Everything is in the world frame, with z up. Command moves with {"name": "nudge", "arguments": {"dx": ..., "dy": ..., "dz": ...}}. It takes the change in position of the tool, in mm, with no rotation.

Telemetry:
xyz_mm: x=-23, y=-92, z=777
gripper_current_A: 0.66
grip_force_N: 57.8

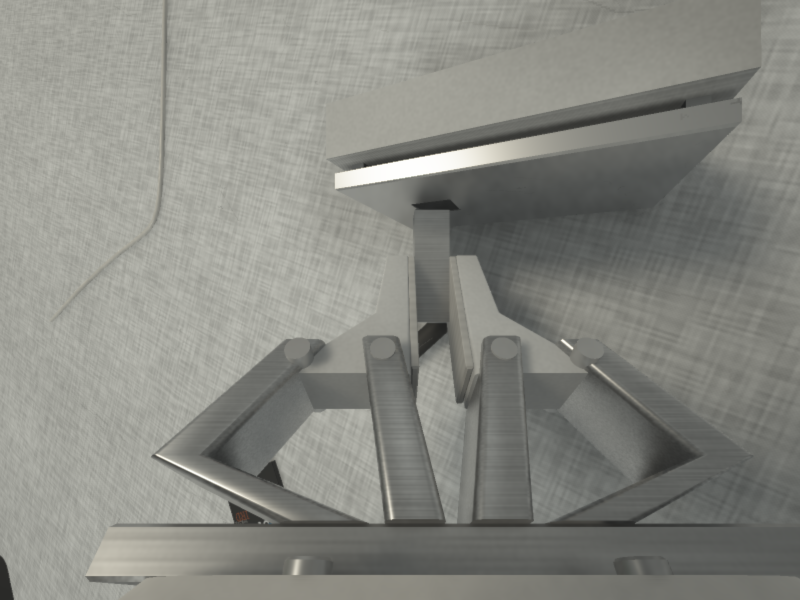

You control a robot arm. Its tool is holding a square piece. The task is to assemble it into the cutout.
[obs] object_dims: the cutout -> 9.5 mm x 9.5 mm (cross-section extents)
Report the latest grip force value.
57.8 N
